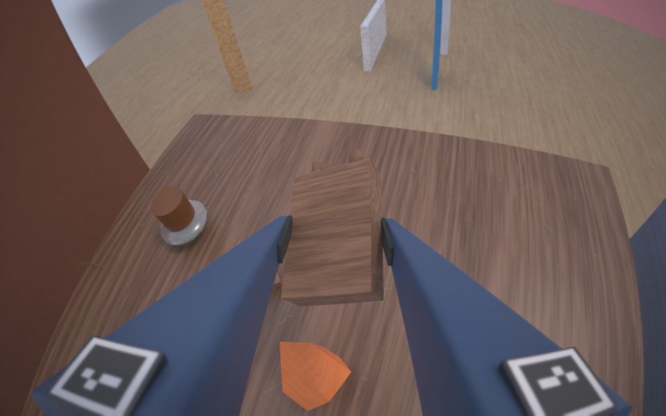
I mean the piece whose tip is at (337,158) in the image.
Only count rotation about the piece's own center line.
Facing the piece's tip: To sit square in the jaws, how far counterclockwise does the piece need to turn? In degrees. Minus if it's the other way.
26
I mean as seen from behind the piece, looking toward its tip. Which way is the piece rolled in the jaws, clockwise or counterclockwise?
Counterclockwise
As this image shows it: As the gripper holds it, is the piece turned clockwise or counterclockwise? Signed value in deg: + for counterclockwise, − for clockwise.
26
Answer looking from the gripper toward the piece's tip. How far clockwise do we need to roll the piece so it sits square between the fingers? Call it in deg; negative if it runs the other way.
26
